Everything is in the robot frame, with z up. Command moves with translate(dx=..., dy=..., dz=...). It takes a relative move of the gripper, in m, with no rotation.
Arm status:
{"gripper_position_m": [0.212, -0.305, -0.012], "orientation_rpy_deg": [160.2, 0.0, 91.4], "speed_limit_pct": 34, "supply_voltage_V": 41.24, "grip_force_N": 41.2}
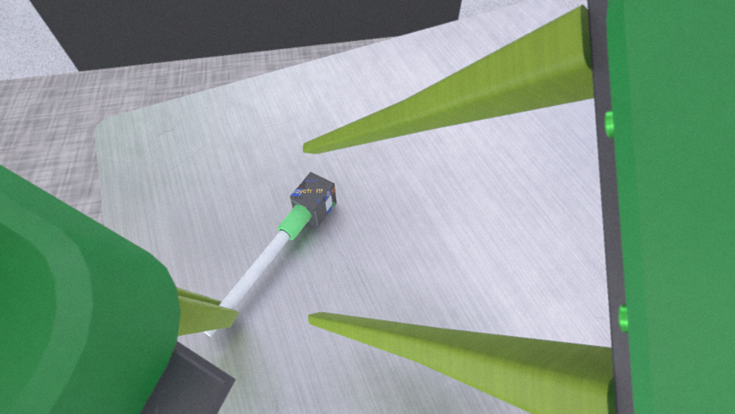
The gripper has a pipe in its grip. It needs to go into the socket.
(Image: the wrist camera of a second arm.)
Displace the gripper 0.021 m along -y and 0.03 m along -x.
translate(dx=-0.030, dy=-0.021, dz=0.000)
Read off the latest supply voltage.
41.24 V
